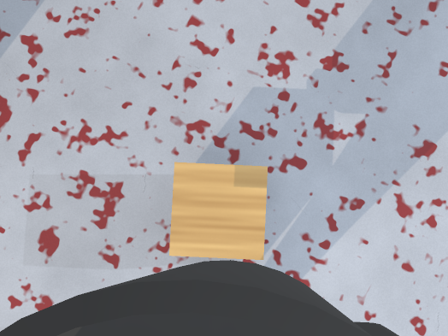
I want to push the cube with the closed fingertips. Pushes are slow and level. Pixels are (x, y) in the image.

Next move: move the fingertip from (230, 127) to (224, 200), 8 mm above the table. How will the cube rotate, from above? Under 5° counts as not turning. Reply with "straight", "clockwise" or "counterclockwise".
straight
